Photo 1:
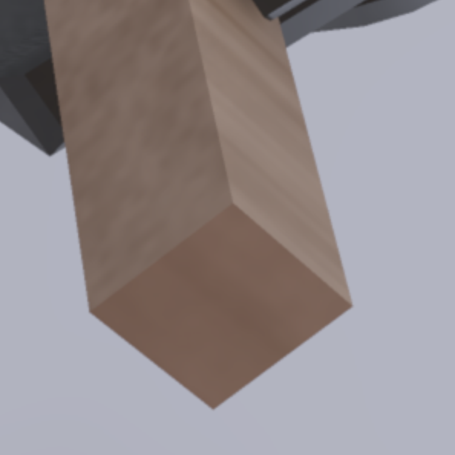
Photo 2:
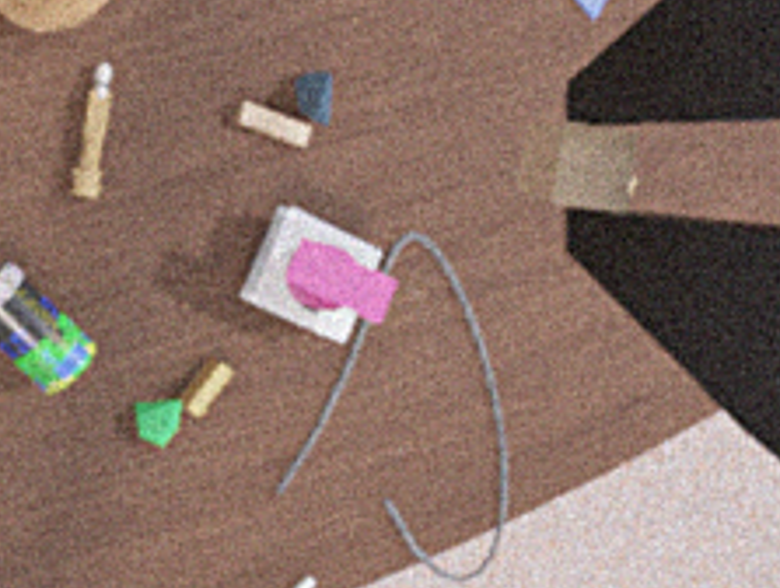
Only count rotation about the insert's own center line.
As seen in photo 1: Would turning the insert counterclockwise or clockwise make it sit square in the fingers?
Clockwise
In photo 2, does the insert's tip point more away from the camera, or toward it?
Away
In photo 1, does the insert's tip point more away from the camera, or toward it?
Toward
